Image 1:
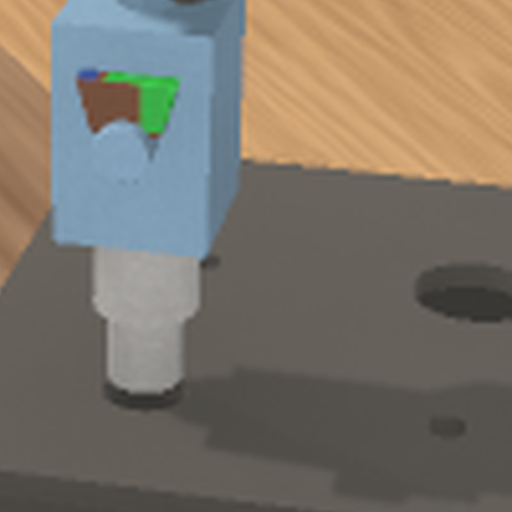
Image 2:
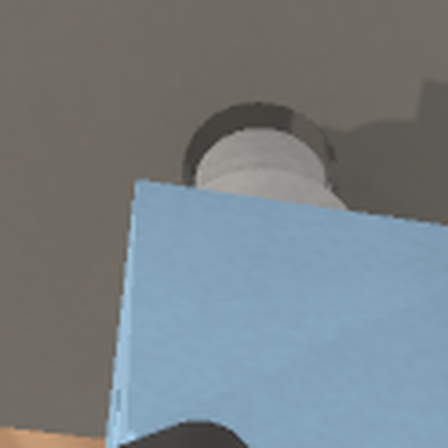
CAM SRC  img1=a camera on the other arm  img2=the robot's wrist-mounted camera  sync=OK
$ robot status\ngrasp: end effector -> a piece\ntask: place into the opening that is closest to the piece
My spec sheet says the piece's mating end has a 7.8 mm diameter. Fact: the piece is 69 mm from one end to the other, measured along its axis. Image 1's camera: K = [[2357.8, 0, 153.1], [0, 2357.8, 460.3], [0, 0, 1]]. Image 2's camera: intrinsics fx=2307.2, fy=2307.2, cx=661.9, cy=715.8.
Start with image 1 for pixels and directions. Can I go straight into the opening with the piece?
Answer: Yes. It's lined up and straight, so guide it straight in.
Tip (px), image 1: (144, 375)
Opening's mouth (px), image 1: (144, 389)
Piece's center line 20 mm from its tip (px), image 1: (148, 204)
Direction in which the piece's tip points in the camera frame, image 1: [-0.02, 0.86, 0.51]
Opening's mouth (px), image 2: (261, 174)
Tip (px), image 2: (261, 187)
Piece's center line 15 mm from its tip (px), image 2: (268, 316)
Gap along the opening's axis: 1.7 mm
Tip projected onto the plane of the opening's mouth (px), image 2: (261, 174)
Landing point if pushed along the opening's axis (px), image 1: (144, 389)

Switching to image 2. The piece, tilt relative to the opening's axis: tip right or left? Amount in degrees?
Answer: 0 degrees
